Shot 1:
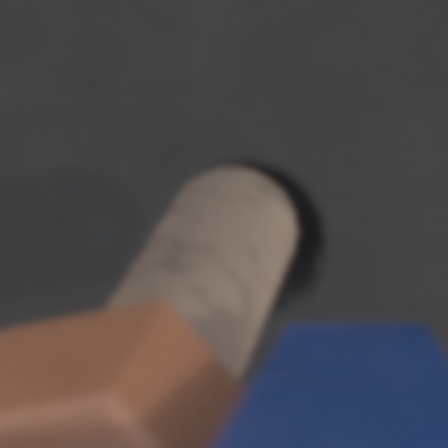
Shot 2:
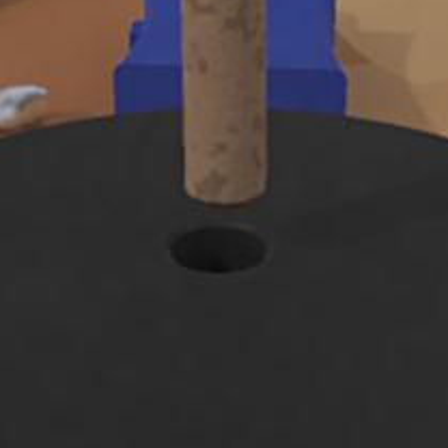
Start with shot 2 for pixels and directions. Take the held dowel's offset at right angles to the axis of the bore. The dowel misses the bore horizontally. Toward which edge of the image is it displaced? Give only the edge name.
right

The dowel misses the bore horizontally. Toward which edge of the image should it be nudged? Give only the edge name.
left

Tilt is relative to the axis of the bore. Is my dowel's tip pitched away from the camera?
No.

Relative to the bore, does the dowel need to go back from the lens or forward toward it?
Back from the lens, 2.8 mm.

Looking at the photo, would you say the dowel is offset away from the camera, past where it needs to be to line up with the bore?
No

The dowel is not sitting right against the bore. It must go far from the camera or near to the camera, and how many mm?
Far from the camera, by 2.8 mm.
